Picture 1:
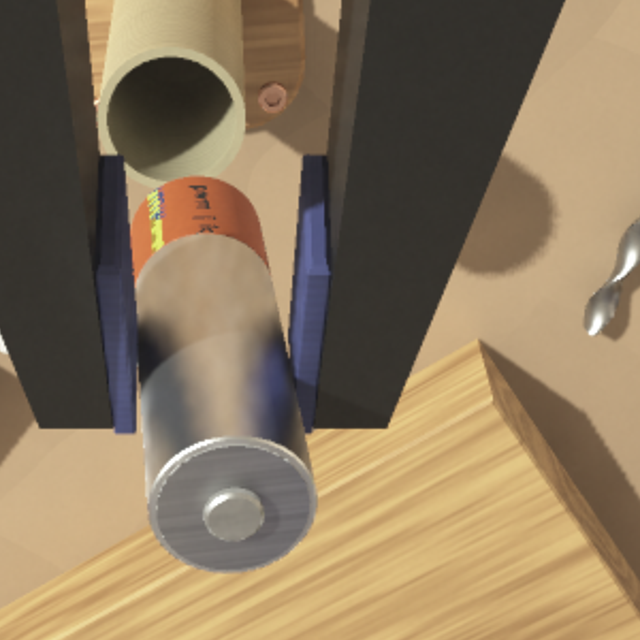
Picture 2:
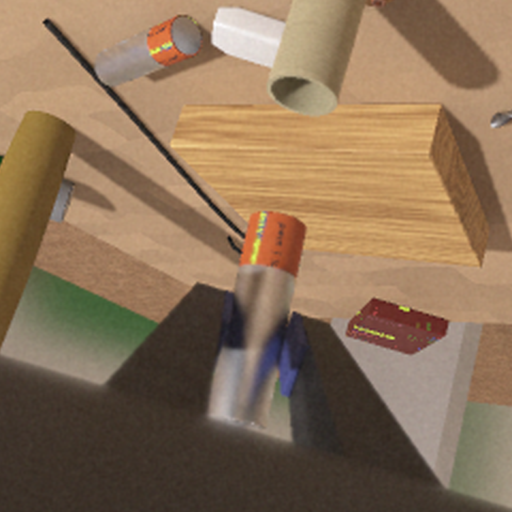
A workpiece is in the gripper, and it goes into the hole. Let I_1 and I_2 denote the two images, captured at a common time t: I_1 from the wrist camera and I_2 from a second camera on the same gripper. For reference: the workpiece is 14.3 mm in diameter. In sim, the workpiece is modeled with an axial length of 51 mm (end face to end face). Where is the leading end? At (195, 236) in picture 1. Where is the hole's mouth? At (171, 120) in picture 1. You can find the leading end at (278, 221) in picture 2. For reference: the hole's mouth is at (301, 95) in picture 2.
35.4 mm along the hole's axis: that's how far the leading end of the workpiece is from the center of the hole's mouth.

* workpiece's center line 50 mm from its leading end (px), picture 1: (233, 509)
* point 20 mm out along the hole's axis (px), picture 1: (168, 188)
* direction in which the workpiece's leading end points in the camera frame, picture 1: [-0.07, -0.63, 0.77]
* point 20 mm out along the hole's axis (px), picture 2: (281, 164)
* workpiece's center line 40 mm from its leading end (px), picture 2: (244, 380)
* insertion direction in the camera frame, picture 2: [0.27, -0.93, 0.25]
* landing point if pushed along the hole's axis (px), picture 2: (315, 97)
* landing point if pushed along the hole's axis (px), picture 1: (198, 110)
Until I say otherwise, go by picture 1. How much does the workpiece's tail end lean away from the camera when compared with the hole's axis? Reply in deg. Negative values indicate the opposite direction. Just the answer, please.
0
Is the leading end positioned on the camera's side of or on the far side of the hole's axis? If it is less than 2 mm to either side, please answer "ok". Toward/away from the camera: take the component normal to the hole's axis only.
ok
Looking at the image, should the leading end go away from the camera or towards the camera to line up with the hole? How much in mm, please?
away, 1.6 mm
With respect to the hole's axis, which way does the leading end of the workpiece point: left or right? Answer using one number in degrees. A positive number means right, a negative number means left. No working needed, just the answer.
-4
